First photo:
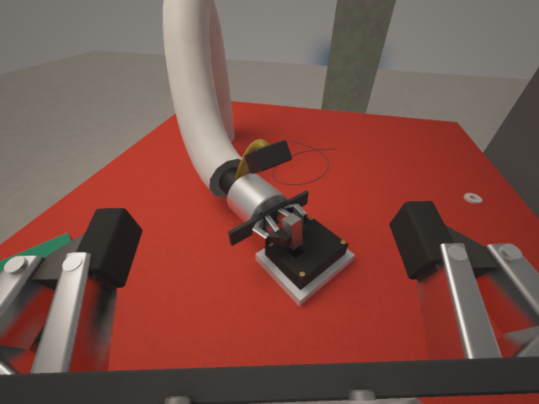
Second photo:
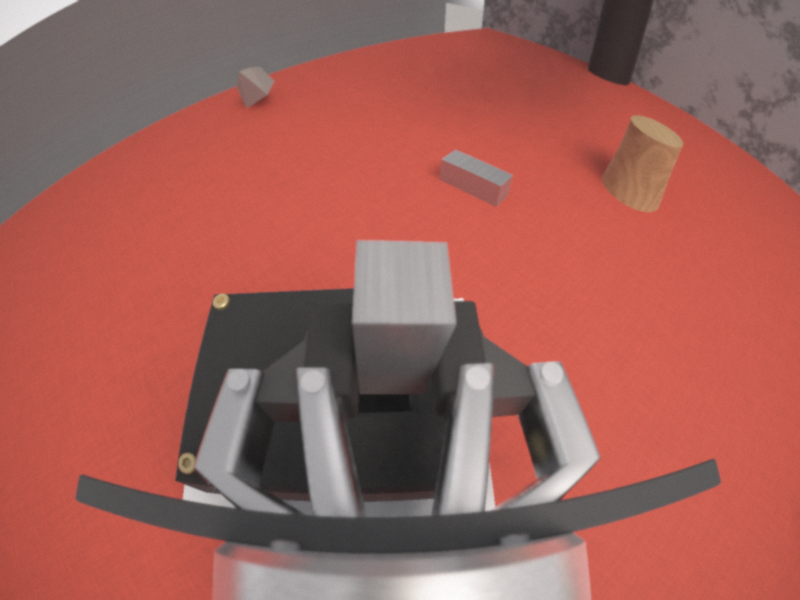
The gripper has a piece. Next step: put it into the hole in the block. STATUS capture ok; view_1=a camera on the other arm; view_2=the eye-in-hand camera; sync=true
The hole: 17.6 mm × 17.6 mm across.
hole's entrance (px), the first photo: [295, 249]
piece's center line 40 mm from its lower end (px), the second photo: [403, 282]
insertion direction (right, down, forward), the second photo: [0.00, 0.60, 0.80]
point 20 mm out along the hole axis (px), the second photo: [377, 349]

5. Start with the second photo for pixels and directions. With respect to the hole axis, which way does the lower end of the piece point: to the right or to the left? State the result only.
left

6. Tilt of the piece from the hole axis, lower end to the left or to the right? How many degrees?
left, 3.4 degrees
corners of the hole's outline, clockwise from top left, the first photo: [285, 249], [295, 242], [305, 250], [295, 257]
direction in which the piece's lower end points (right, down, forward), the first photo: [0.12, 0.79, 0.61]
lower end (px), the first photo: [293, 243]

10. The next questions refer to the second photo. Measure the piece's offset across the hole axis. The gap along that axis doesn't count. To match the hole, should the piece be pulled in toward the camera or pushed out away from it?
Pushed out

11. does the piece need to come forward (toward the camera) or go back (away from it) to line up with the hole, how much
back, 1.4 mm
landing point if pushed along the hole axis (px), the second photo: [391, 385]
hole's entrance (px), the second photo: [381, 382]
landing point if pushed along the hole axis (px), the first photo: [293, 250]
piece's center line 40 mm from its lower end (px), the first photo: [291, 219]
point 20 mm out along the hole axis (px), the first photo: [296, 239]

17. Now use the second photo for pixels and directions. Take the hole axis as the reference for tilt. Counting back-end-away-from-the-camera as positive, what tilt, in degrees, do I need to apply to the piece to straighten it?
7.6 degrees

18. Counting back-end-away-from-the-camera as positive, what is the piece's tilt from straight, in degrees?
-7.6 degrees
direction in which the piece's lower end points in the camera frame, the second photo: [-0.07, 0.49, 0.87]

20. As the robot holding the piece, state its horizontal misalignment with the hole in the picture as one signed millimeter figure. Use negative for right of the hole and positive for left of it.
-3.0 mm

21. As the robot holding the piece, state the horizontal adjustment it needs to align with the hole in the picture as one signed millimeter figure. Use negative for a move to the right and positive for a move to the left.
+3.0 mm
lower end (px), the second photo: [390, 364]

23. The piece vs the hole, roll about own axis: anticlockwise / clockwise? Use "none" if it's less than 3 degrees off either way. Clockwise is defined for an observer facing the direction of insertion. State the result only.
none

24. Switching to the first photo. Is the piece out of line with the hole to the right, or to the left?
left
